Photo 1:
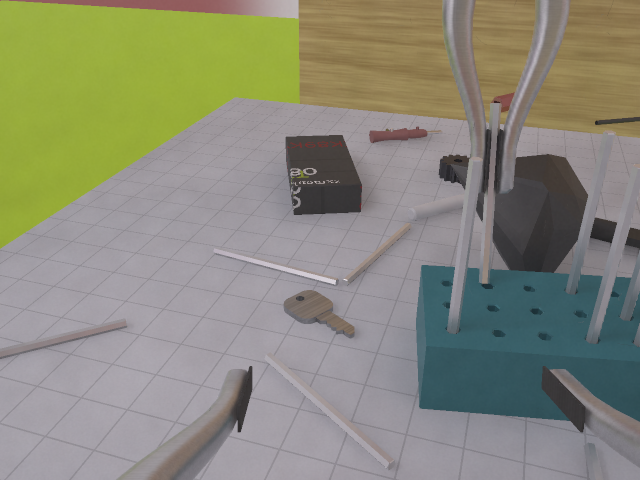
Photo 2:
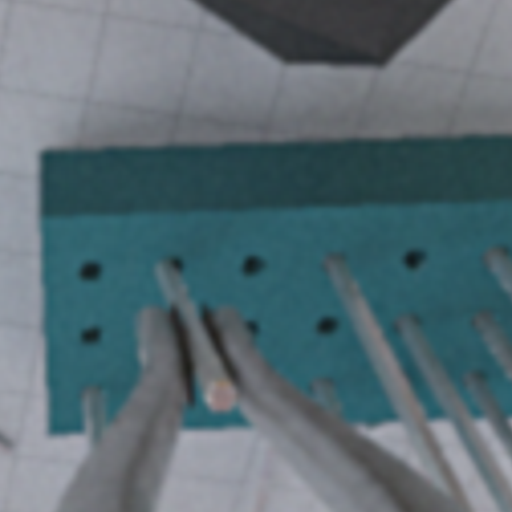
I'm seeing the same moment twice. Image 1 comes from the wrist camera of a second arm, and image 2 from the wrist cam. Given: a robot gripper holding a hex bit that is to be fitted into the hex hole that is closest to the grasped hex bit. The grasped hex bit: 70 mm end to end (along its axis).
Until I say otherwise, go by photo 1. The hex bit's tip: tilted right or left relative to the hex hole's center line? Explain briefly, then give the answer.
Tip at x=484, y=283
50 mm back along its center line: x=492, y=156
If it were straight, that would be at x=502, y=166
The difference has a component of 12.3 px left
At about 2.77 px/mm, that's 12.3 / 2.77 = 4.4 mm
Its tail end leans asin(4.4 / 50) = 5° that way, so its tip points right
So: Right

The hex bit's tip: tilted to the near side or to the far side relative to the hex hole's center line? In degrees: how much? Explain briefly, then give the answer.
If it were straight, the hex bit would be seen about 58° from end-on
It's seen about 78° from end-on
Its tail end leans 78 - 58 = 20° to the far side, so its tip points to the near side
So: 20° to the near side

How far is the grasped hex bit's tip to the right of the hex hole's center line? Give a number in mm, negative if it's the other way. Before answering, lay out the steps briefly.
Tip at x=484, y=283, hex hole at x=488, y=285
Gap along the axis ≈ 0.7 mm
Pushed straight in, it lands at x=483, y=284
Its miss has a component of 4.3 px left
Scale that way ≈ 2.6 px/mm
Offset = 4.3 / 2.6 = 1.7 mm
So: -1.7

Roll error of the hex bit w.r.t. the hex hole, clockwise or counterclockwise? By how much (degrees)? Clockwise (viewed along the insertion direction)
Unclear from this view: somewhere between 34° clockwise and 8° counterclockwise. I'd look again from closer, or from another side.
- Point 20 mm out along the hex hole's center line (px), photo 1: x=495, y=241
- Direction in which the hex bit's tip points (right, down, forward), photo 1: [-0.02, 0.99, 0.15]
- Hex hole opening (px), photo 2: x=172, y=269
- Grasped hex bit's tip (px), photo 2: x=164, y=269
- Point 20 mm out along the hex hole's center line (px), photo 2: x=187, y=331
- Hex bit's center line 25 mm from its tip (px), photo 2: x=179, y=303
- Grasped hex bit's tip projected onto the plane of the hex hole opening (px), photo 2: x=164, y=267
